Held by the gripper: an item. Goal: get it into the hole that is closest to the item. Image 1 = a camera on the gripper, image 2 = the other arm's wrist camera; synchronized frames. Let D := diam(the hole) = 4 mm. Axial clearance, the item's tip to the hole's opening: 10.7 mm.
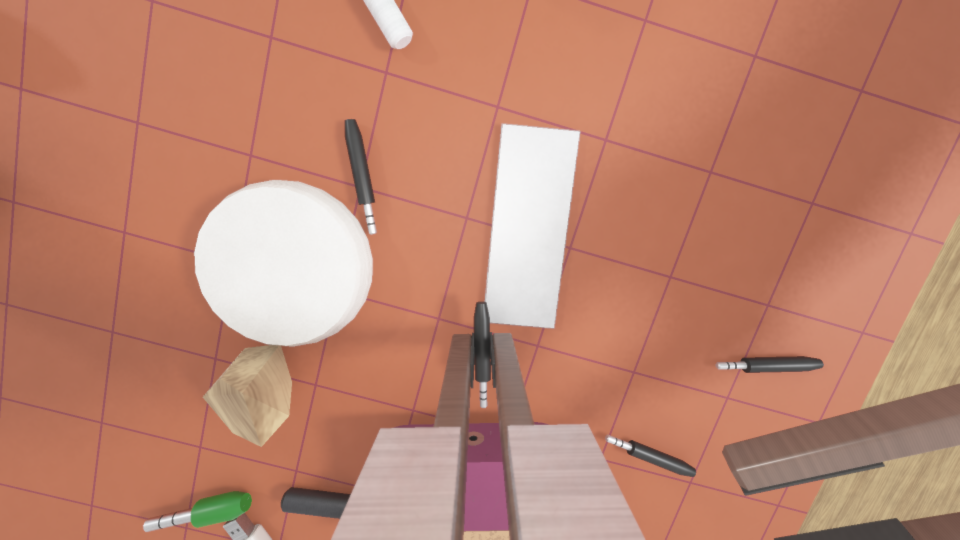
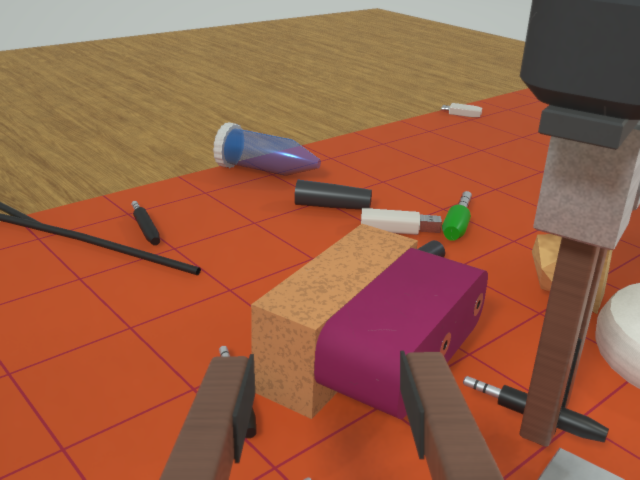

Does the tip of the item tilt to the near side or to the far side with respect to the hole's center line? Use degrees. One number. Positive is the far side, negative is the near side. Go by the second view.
0.0
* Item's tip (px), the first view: (483, 406)
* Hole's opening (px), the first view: (473, 438)
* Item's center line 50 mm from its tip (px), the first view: (481, 303)
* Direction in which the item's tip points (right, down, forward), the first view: [0.02, 0.98, 0.17]
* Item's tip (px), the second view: (464, 380)
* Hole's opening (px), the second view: (445, 345)
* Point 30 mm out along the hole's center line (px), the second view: (524, 374)
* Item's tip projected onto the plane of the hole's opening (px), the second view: (437, 369)
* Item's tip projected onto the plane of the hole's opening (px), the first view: (484, 427)
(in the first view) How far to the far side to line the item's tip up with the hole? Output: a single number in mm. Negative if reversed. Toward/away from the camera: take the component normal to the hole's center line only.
-8
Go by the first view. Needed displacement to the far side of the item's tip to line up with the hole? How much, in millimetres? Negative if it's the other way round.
-8
